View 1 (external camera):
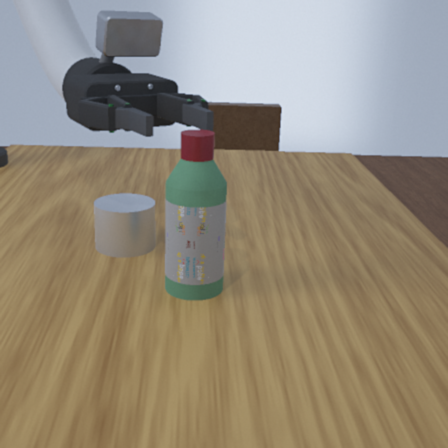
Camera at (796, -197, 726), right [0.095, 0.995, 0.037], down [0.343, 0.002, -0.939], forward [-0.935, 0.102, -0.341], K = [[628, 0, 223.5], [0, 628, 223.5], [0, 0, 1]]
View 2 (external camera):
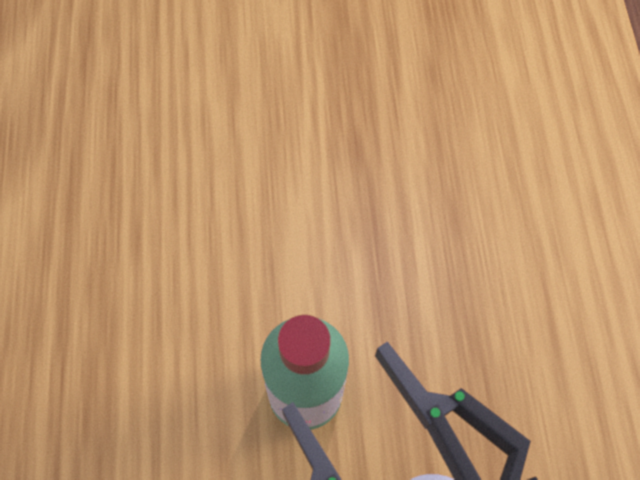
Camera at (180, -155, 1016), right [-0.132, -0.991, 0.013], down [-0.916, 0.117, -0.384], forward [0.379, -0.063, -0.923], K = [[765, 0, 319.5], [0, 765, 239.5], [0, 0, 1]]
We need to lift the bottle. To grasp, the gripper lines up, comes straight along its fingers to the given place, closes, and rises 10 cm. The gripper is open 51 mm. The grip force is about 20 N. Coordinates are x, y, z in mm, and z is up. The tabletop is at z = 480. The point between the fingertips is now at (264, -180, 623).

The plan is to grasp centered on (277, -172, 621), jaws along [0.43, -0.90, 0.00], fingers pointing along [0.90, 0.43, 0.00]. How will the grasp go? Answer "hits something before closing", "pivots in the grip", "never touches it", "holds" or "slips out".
slips out
